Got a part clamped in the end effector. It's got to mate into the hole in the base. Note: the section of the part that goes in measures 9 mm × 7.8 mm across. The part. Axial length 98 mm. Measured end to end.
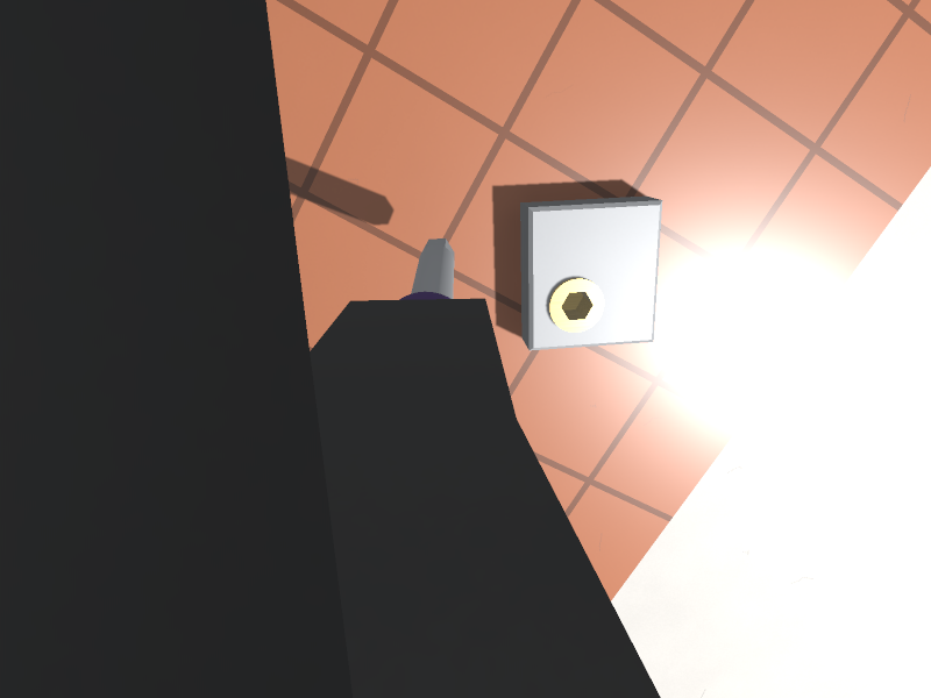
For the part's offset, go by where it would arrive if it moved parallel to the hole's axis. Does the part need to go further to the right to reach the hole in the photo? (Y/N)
Y
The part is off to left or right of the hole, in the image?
Left
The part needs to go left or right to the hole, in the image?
Right
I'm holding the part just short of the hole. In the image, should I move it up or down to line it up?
down
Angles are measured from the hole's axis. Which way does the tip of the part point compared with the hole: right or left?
Right
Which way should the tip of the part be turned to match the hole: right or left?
Left
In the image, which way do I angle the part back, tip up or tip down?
Tip down
